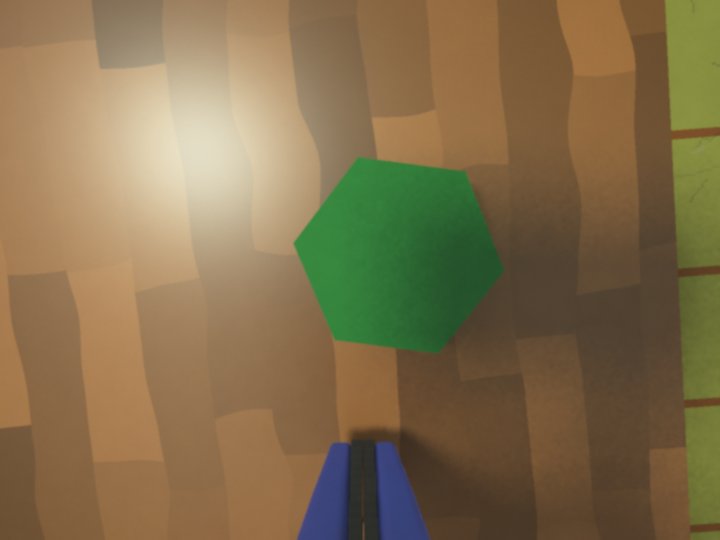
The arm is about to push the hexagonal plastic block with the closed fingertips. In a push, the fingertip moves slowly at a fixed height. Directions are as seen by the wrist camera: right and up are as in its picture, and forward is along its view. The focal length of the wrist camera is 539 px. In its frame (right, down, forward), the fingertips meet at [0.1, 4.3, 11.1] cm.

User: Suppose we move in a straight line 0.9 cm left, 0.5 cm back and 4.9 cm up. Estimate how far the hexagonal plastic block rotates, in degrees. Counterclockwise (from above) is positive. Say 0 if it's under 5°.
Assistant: -51

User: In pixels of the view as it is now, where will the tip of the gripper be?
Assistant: [316, 236]

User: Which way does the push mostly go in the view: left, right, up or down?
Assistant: up

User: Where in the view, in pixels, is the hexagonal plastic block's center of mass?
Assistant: [396, 254]

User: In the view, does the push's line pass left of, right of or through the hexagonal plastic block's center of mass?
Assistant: Left of it
